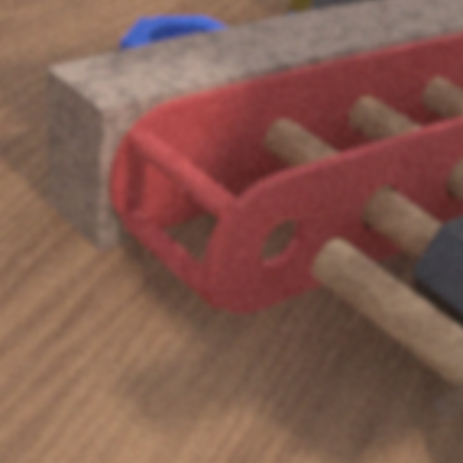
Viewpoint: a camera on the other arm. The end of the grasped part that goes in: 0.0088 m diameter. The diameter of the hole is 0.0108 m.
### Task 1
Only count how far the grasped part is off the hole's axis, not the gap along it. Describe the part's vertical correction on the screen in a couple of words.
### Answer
Move it down

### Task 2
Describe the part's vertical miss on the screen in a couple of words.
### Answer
Too far up

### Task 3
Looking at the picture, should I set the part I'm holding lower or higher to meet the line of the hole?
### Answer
lower

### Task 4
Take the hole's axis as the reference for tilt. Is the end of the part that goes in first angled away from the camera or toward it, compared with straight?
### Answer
toward

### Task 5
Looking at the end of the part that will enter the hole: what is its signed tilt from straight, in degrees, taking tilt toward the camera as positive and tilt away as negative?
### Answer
5.7°

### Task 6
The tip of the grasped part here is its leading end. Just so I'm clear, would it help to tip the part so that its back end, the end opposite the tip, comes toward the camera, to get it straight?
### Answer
Yes
